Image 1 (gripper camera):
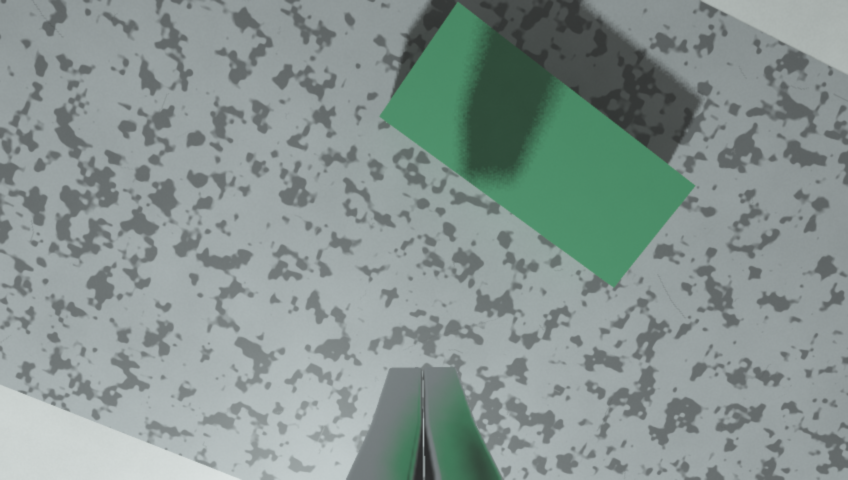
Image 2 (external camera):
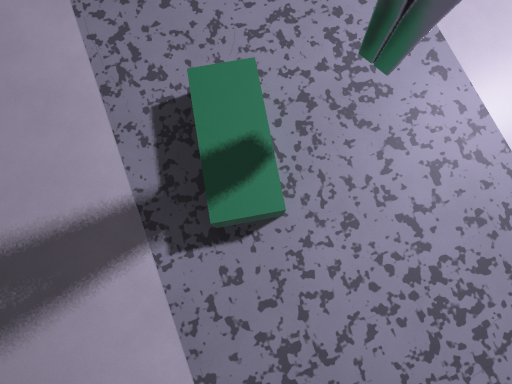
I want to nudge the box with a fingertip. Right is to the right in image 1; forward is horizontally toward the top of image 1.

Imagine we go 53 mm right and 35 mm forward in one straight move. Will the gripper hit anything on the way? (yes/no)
no
